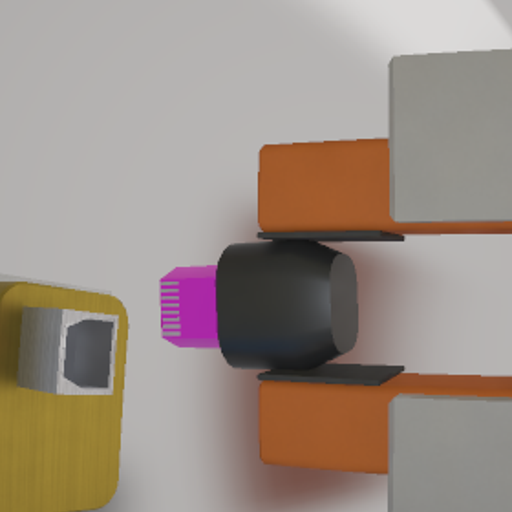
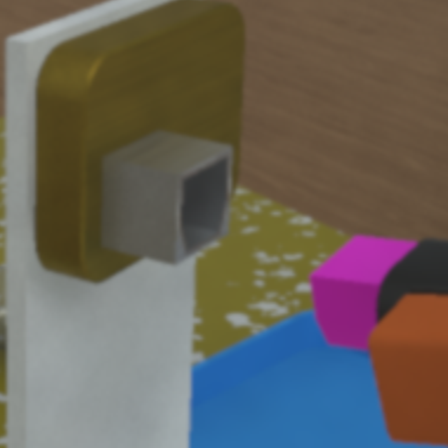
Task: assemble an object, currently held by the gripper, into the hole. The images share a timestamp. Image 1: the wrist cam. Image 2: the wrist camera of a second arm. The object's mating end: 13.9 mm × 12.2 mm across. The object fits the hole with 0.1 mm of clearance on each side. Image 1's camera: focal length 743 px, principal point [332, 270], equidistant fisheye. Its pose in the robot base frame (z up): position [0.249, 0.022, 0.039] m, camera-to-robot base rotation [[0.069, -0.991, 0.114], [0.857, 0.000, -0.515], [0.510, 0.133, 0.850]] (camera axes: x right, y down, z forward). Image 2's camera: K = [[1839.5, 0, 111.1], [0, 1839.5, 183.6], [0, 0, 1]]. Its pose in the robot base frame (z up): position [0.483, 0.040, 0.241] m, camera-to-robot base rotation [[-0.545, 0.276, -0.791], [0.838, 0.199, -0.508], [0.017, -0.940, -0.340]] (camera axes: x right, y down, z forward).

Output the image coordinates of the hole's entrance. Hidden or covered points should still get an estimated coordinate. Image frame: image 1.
[88, 353]

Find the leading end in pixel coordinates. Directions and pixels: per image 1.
[180, 307]

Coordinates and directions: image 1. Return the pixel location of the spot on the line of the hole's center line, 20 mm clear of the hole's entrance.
[157, 361]

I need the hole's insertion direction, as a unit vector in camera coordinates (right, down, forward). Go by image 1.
[-0.86, 0.00, 0.51]

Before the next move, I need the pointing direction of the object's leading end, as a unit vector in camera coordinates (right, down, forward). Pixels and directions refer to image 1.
[-0.92, 0.04, 0.38]

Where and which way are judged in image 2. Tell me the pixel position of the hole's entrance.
[204, 205]

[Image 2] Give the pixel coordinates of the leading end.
[337, 292]

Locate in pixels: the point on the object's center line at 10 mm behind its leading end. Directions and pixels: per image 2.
[397, 300]

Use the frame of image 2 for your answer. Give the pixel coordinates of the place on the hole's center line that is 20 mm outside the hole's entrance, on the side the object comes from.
[317, 231]

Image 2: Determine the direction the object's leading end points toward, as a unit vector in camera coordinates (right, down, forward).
[-0.80, -0.08, 0.60]

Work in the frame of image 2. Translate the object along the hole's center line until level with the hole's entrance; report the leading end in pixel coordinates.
[170, 250]

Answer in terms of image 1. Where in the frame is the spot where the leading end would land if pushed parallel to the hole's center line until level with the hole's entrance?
[76, 302]

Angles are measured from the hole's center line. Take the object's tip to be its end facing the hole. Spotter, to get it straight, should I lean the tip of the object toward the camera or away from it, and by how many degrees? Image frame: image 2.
Toward the camera, 7°

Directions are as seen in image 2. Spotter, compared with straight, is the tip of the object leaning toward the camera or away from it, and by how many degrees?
Away from the camera, 7°

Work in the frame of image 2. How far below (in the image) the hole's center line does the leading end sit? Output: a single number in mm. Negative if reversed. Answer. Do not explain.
8.1

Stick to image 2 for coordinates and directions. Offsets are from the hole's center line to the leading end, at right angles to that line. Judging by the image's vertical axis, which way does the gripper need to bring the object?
Up

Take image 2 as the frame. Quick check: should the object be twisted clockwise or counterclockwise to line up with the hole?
clockwise

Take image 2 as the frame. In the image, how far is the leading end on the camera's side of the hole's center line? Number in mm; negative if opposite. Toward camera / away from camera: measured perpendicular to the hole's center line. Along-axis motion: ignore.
7.3

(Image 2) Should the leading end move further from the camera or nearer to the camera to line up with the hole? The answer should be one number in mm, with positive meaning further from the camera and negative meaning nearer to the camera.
7.3

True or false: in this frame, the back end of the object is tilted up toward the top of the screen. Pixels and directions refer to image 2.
True

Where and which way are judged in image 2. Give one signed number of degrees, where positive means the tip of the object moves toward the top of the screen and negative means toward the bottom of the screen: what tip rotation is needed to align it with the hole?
6
